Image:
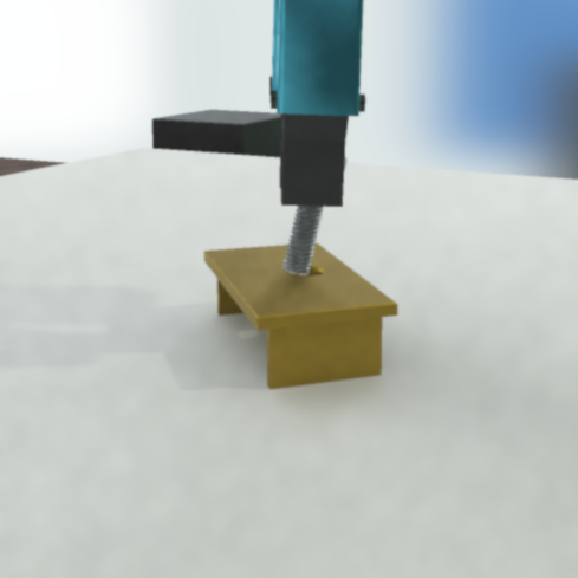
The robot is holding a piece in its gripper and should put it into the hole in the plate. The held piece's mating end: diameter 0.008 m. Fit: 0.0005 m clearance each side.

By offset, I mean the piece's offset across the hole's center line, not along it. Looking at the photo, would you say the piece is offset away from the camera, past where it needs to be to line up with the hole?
No
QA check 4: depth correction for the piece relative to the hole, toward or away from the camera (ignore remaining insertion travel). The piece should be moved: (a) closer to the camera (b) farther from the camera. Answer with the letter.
b
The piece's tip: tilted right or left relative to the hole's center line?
Left
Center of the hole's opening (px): [307, 271]
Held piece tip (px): [295, 271]
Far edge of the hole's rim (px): [307, 267]
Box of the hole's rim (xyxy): [292, 267, 322, 275]
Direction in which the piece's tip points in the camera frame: [-0.24, 0.95, 0.18]
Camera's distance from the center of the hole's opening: 27.8 cm
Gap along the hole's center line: 1.0 mm
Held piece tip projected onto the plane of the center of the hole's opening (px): [295, 274]
